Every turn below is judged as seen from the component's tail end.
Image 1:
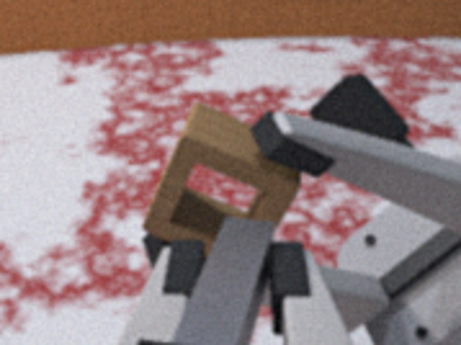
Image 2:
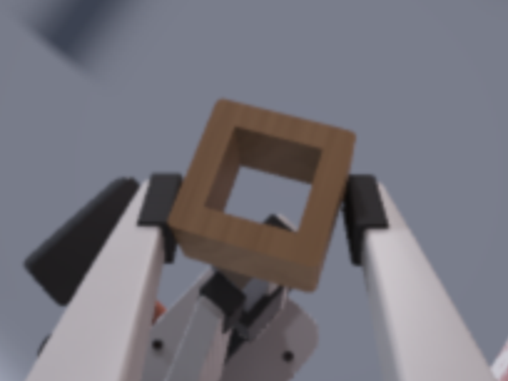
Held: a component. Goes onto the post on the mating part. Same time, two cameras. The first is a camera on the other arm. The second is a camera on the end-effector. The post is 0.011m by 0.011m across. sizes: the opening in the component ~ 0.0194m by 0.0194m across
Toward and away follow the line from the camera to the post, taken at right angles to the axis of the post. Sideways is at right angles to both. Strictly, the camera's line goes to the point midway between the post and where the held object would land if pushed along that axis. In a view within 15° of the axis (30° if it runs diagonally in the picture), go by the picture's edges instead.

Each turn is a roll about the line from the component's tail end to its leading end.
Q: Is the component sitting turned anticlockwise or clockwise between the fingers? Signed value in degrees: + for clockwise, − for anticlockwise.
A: 17
